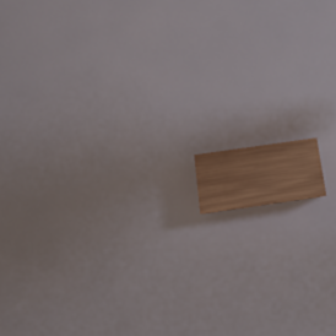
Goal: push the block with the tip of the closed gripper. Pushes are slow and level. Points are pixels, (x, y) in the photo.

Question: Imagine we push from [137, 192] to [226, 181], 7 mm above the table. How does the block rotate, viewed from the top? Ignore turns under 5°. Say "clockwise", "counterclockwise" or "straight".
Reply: straight

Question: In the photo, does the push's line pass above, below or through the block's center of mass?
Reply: Through it

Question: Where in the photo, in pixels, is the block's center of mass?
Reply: [260, 176]
